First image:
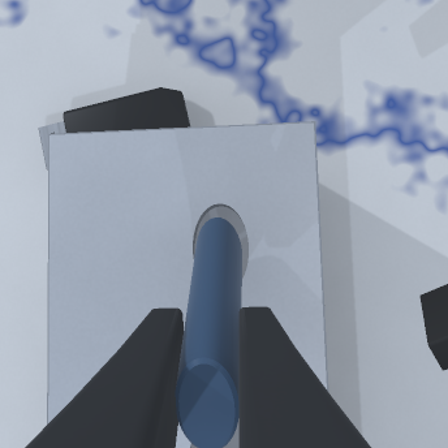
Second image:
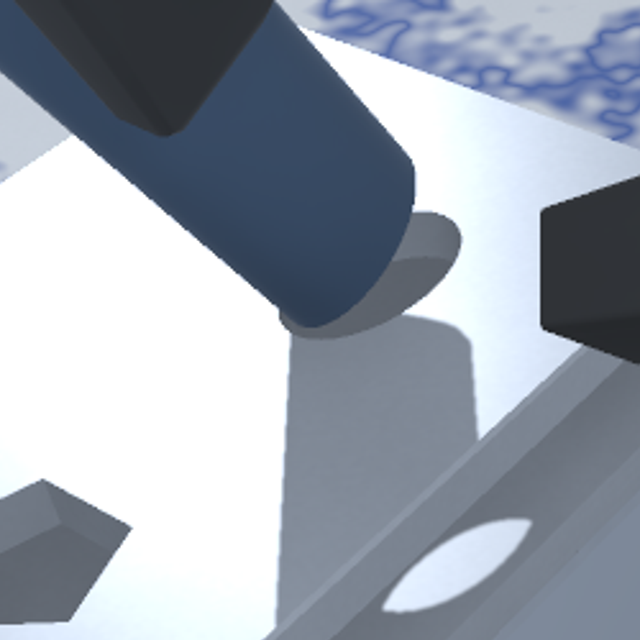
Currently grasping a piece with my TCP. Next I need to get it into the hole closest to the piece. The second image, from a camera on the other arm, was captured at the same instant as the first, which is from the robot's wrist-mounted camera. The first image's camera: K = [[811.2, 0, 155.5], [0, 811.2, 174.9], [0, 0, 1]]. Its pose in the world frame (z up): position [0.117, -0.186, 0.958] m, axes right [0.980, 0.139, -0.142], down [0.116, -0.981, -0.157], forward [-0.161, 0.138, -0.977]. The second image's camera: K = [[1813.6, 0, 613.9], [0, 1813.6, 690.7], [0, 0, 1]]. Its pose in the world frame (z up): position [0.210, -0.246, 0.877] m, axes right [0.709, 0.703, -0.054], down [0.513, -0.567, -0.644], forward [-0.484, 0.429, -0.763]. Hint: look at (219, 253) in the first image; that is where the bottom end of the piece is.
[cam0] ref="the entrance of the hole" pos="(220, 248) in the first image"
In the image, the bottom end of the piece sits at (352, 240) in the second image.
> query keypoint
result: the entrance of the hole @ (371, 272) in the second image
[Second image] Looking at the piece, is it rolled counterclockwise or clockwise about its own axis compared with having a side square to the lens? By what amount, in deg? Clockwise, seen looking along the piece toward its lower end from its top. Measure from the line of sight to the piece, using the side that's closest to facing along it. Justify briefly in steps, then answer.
Across its lower end, its midline runs from (307, 321) to (398, 160)
Square to the camera, that would run from (288, 307) to (417, 172)
So it's rolled about 18° counterclockwise
So: 18° counterclockwise

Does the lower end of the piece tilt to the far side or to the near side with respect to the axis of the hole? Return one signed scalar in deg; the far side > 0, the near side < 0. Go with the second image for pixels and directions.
+22

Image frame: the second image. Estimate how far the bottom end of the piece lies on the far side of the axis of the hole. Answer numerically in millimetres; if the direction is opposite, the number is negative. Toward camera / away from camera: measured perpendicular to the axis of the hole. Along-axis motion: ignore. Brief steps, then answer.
Lower end at (352, 240), hole at (371, 272)
Gap along the axis ≈ 4.0 mm
Pushed straight in, it lands at (360, 280)
Its miss has a component of 5.8 px to the near side
Scale that way ≈ 7.28 px/mm
Offset = 5.8 / 7.28 = 0.8 mm
So: -0.8

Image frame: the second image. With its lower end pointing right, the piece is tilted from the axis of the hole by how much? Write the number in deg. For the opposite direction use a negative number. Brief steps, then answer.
Lower end at (352, 240)
20 mm back along its center line: (222, 110)
If it were straight, that would be at (307, 11)
The difference has a component of 101.5 px left
At about 13.98 px/mm, that's 101.5 / 13.98 = 7.3 mm
Its top leans asin(7.3 / 20) = 21° that way, so its lower end points right
So: +21

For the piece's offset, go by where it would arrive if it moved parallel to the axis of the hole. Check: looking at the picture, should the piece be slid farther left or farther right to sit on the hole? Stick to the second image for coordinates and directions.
Farther right
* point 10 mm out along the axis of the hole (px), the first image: (217, 245)
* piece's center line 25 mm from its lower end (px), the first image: (214, 315)
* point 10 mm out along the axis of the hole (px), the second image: (351, 169)
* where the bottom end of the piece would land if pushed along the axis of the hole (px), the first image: (220, 254)
